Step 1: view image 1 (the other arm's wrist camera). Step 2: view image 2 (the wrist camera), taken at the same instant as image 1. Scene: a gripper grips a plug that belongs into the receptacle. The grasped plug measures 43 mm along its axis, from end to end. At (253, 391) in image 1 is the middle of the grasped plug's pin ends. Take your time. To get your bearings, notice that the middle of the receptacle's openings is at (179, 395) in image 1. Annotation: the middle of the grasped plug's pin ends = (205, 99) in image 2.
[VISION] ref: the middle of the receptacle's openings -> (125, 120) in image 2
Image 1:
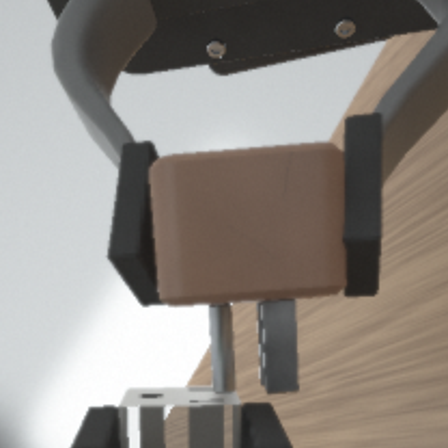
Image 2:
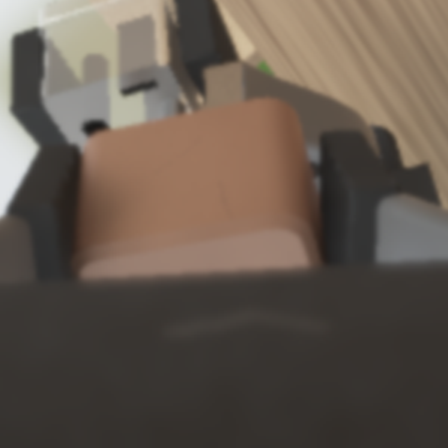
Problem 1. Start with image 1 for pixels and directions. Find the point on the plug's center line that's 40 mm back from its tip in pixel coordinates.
(243, 181)

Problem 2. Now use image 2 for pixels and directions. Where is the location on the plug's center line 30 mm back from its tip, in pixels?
(207, 232)

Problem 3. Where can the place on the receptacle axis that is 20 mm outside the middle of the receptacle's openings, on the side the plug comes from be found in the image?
(128, 206)

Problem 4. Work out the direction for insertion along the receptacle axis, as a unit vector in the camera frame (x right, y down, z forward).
[-0.10, -0.77, 0.63]

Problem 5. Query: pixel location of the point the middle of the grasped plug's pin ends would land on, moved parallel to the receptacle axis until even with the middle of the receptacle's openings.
(204, 97)

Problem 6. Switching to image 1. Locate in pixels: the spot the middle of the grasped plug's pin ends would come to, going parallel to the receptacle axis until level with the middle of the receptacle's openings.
(253, 394)

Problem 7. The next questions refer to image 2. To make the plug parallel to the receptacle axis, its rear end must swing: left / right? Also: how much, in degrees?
right, 4°

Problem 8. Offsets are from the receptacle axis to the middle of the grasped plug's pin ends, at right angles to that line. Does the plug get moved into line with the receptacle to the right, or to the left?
left

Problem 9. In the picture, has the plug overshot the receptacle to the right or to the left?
It has overshot to the right.

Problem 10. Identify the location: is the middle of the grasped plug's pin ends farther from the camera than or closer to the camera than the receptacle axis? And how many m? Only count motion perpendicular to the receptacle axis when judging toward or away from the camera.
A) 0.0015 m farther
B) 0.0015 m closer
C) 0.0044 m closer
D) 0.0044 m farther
C

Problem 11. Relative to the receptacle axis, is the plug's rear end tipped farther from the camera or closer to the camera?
closer

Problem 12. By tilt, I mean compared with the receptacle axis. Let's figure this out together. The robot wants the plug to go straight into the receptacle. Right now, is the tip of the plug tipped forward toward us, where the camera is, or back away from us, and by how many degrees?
Back away from us, 2 degrees.

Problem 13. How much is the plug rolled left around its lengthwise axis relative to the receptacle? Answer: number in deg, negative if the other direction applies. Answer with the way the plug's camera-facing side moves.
-3

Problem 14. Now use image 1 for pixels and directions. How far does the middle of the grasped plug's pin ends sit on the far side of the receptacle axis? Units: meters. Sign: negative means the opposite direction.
0.0009
